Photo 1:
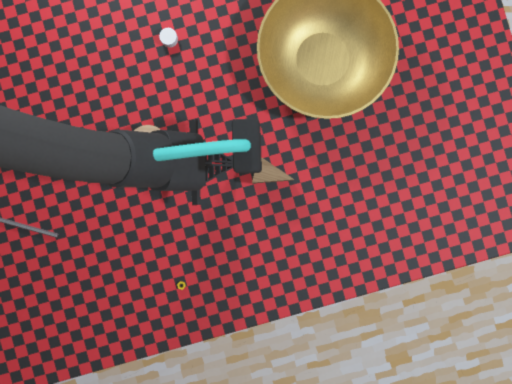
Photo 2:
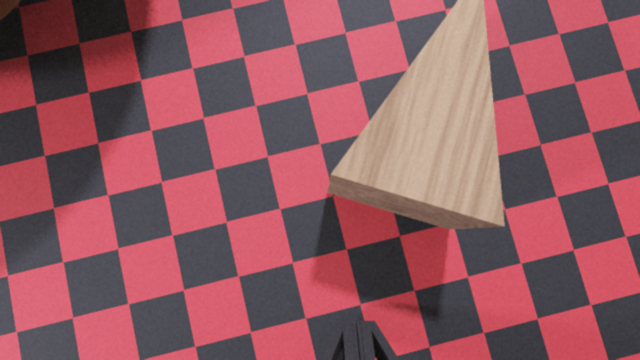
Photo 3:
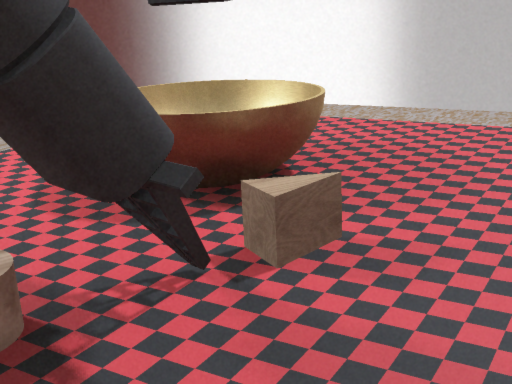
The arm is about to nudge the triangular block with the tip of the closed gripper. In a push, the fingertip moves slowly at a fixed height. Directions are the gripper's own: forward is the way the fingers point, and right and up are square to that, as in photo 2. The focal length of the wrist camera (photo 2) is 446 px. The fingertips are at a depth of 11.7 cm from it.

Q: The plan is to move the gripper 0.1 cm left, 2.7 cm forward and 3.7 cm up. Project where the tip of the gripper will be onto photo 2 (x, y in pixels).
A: (350, 158)

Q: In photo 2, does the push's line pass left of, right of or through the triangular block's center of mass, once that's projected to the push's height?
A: Left of it

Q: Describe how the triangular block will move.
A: It slides, and turns clockwise by about 25° (seen from above).
